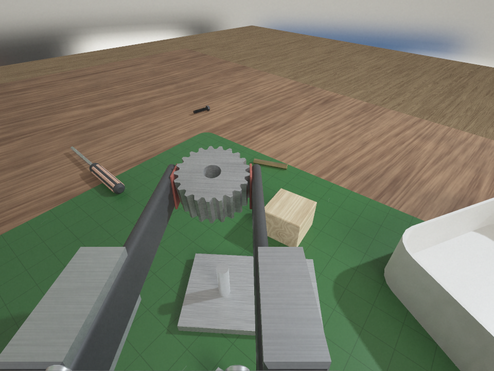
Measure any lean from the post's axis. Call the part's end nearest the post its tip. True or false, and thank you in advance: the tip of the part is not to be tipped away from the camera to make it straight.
True
